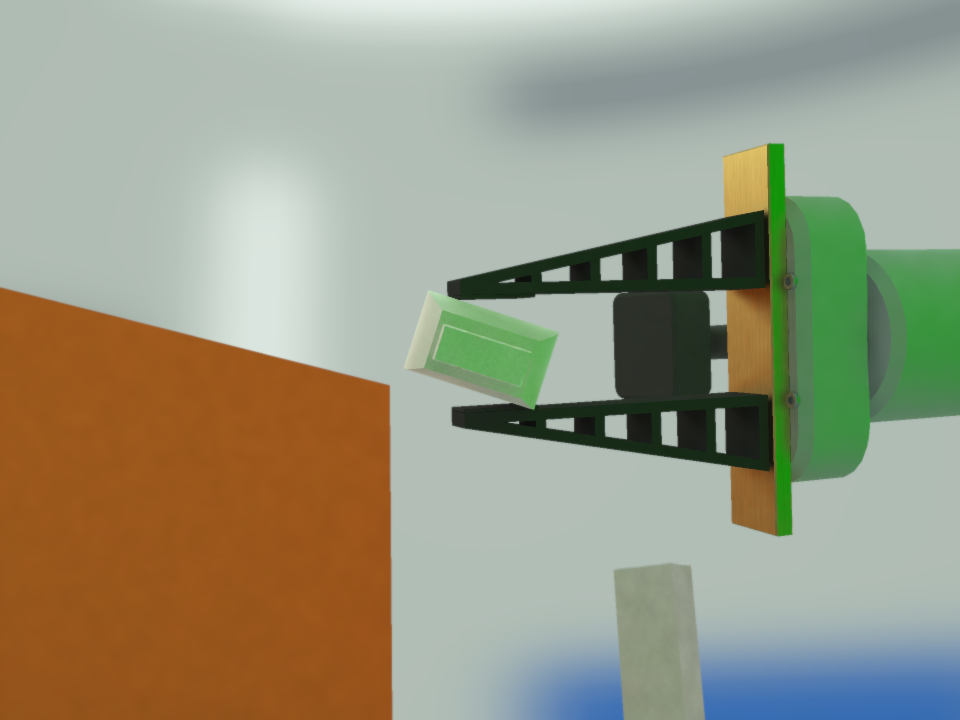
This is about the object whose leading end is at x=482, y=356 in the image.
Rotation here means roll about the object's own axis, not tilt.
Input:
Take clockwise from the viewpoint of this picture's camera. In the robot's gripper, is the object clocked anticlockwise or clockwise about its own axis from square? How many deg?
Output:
clockwise, 20 degrees
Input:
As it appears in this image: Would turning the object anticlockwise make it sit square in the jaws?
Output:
yes
